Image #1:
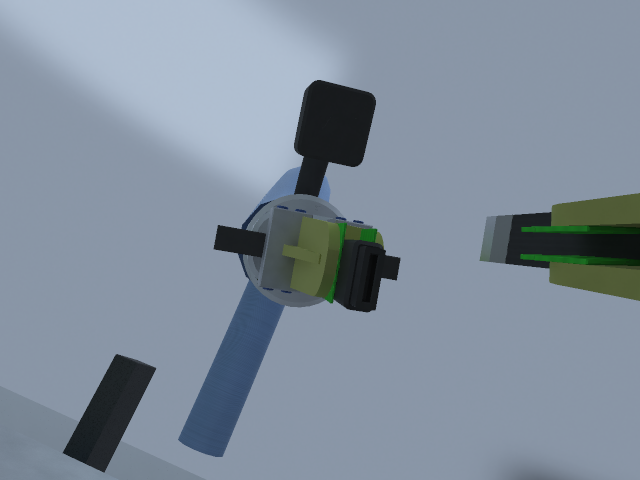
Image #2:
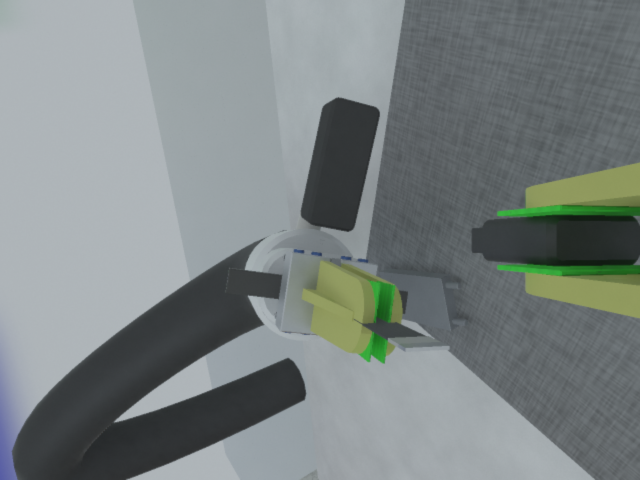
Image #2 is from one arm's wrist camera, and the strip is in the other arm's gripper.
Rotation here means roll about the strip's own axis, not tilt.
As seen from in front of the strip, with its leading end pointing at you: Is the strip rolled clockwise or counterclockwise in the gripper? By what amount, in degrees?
8 deg counterclockwise
